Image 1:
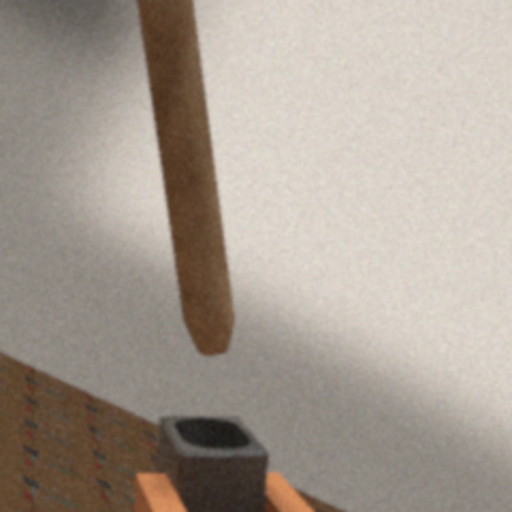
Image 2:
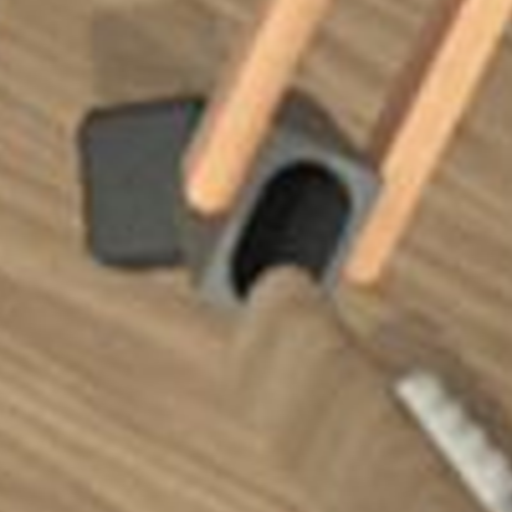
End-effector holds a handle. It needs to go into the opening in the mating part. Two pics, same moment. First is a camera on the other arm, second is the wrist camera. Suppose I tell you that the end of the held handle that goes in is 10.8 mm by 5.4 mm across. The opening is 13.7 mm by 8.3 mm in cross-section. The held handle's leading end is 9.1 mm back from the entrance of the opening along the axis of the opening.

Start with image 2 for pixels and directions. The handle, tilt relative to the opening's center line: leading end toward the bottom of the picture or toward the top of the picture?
Up
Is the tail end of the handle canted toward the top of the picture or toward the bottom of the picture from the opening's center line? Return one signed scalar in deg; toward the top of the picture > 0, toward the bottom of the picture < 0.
-8
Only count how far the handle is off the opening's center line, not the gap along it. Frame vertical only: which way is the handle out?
Toward the bottom
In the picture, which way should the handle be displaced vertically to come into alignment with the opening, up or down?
Up
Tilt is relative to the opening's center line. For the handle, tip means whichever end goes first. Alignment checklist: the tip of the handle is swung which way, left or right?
left
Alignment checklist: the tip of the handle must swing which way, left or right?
right
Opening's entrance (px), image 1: (211, 432)
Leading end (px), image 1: (212, 351)
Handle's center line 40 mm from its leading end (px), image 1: (166, 16)
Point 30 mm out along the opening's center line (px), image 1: (228, 183)
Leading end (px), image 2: (260, 314)
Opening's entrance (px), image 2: (289, 238)
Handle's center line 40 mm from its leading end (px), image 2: (384, 500)
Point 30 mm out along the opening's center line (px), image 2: (321, 302)
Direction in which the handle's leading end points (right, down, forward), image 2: [-0.13, -0.46, 0.88]
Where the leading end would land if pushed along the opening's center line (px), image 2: (253, 295)
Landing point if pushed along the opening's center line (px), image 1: (207, 420)
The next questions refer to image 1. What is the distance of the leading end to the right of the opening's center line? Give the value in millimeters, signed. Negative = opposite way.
-0.5
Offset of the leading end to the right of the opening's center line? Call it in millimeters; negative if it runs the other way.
-0.5
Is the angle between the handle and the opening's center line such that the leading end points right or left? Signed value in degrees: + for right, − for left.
11
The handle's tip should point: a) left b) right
a
